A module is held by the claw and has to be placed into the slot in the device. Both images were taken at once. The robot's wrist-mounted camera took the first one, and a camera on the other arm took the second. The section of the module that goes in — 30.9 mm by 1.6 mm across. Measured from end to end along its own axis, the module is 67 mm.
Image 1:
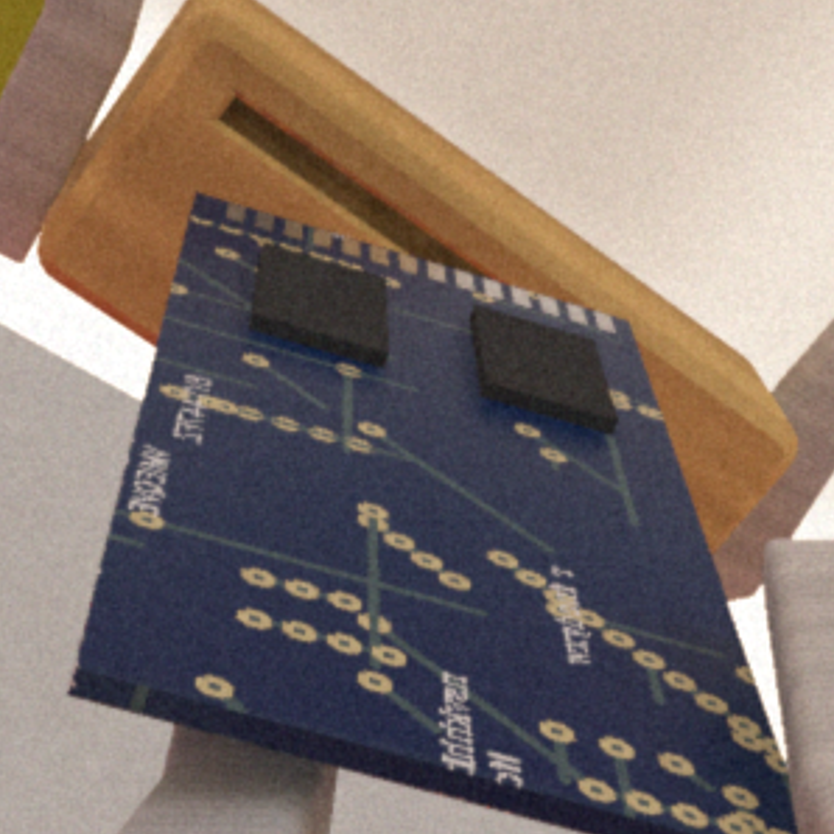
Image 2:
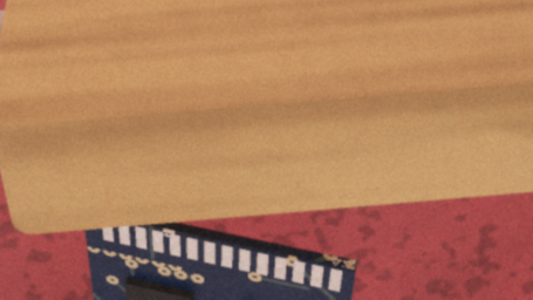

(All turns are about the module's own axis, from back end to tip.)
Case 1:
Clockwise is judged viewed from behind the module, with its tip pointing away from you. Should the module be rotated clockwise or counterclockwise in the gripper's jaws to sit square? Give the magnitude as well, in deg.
20 deg counterclockwise

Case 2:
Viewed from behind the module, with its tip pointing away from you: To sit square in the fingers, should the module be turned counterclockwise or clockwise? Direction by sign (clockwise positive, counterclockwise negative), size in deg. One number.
-20

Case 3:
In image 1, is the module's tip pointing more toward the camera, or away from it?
away

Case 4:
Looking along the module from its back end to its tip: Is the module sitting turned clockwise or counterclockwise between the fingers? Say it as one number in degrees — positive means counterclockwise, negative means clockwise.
-20
